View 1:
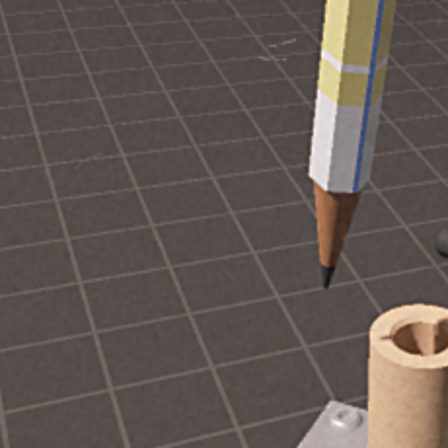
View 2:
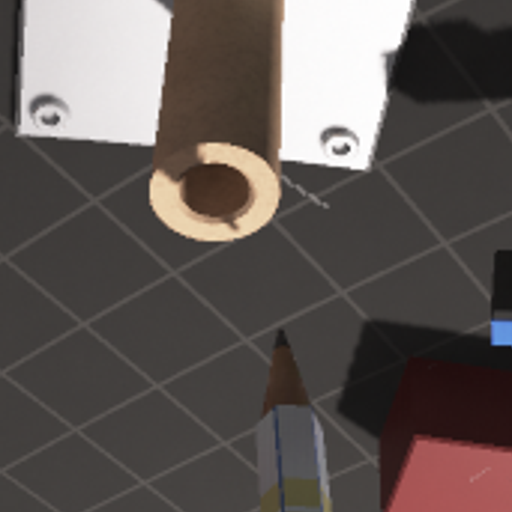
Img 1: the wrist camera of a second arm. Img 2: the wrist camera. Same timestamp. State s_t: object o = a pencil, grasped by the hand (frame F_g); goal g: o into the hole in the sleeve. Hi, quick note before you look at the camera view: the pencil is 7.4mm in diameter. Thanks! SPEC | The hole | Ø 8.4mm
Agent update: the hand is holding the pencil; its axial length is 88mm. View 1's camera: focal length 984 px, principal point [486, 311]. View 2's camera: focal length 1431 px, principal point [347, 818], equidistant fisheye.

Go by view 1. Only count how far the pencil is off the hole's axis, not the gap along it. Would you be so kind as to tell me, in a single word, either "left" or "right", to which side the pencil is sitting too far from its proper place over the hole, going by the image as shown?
left

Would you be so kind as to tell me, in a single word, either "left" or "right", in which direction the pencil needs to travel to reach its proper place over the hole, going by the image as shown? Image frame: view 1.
right

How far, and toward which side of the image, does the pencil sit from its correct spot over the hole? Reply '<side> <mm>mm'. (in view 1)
left 13.6mm

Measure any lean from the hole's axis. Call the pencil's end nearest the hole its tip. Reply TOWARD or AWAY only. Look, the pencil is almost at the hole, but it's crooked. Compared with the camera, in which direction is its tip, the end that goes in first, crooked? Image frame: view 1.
AWAY

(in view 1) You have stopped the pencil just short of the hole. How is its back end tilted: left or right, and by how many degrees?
Right, 6.2°

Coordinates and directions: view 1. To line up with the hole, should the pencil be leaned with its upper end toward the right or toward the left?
Its upper end should be leaned toward the left.

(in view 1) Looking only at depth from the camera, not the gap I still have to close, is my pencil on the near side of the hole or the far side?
It's on the near side.

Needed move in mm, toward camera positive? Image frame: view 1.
-4.8 mm
